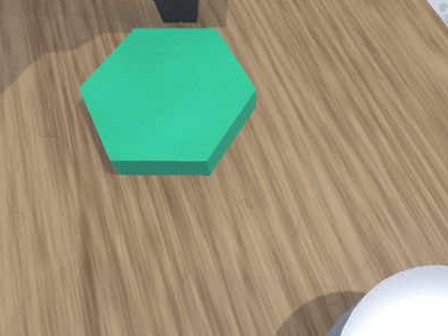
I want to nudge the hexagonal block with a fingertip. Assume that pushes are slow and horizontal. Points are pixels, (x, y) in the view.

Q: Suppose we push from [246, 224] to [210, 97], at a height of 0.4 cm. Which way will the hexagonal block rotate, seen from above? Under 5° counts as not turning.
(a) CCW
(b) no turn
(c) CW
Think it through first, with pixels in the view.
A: In the view, it goes mostly up.
The center of mass is at [170, 97]. Projected to the push's height, it's at [171, 101].
The push's line passes right of the center of mass.
Pushing up, right of the center of mass, turns it counterclockwise.
Answer: a
